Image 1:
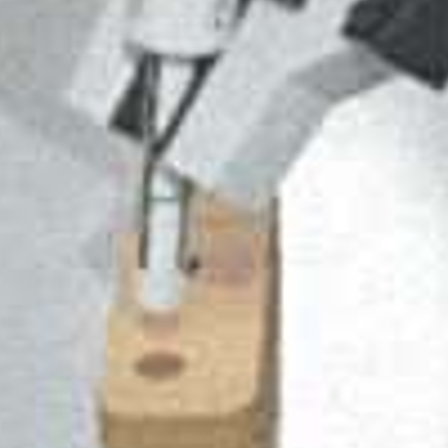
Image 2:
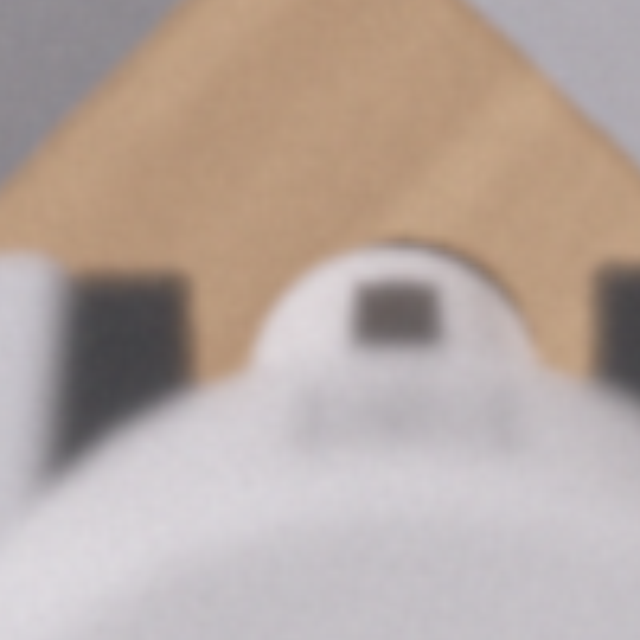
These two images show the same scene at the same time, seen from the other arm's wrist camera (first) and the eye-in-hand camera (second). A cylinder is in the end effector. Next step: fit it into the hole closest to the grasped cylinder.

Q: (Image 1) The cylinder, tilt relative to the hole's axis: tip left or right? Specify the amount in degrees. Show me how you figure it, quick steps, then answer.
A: Tip at (159, 297)
30 mm back along its center line: (173, 106)
If it were straight, that would be at (143, 107)
The difference has a component of 29.9 px right
At about 7.52 px/mm, that's 29.9 / 7.52 = 4.0 mm
Its back end leans asin(4.0 / 30) = 8° that way, so its tip points left
Final answer: 8° left
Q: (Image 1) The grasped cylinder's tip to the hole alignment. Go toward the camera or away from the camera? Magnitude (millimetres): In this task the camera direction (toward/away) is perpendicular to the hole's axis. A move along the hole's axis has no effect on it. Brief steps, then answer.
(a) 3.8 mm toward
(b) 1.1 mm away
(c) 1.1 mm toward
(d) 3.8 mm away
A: Tip at (159, 297), hole at (160, 365)
Gap along the axis ≈ 12.4 mm
Pushed straight in, it lands at (165, 369)
Its miss has a component of 4.2 px toward the camera
Scale that way ≈ 3.9 px/mm
Offset = 4.2 / 3.9 = 1.1 mm
Final answer: b
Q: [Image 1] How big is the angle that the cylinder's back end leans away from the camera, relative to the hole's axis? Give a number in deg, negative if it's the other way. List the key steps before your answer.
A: If it were straight, the cylinder would be seen about 57° from end-on
It's seen about 58° from end-on
Its back end leans 58 - 57 = 1° away from the camera, so its tip points toward the camera
Final answer: 1
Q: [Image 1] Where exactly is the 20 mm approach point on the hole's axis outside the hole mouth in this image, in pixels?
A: (150, 248)
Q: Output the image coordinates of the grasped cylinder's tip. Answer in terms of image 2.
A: (394, 389)
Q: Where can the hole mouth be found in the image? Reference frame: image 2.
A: (407, 371)
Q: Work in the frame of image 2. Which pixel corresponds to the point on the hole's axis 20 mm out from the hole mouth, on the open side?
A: (472, 408)
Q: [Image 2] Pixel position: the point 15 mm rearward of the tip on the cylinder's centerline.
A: (396, 503)
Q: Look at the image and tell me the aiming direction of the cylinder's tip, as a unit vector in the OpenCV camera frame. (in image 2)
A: [-0.03, -0.07, 1.00]
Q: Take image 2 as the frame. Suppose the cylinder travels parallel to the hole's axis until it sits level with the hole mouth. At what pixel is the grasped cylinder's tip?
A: (361, 368)
